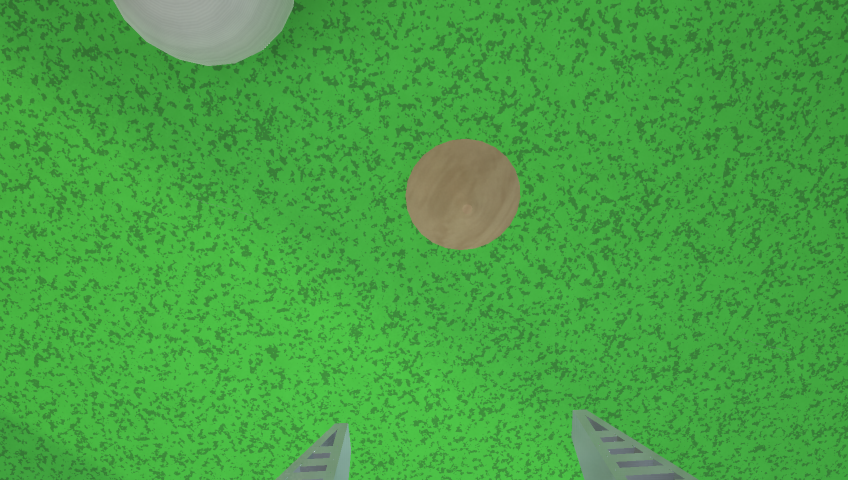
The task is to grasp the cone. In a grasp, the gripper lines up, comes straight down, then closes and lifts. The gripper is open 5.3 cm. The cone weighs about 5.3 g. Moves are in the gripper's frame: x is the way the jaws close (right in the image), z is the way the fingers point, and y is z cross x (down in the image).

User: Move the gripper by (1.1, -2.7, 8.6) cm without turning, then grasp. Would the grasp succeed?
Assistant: No.

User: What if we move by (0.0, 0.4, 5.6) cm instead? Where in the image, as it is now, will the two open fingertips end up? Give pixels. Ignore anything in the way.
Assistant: (367, 334) and (526, 325)

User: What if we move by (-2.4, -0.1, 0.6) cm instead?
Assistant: (252, 420) and (466, 408)
